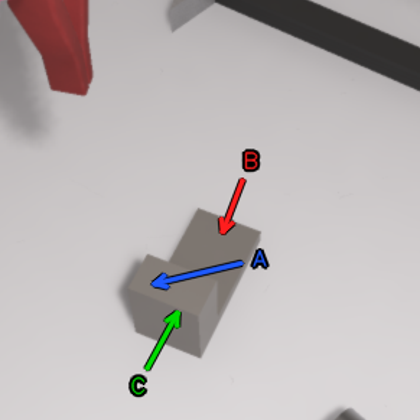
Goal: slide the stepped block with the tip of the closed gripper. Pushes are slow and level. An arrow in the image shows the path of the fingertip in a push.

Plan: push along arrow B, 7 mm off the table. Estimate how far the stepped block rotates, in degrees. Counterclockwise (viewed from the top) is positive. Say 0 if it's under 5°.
0
